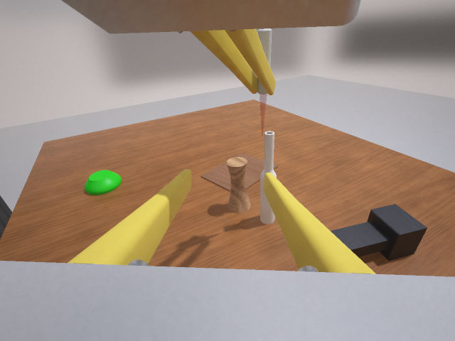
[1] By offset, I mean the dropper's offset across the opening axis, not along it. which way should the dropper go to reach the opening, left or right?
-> right

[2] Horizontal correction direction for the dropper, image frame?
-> right

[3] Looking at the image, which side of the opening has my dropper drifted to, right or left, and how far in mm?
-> Left, 8.1 mm

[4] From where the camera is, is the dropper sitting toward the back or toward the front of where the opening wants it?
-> front

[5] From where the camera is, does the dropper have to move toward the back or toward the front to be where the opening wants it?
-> back

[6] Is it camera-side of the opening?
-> Yes.
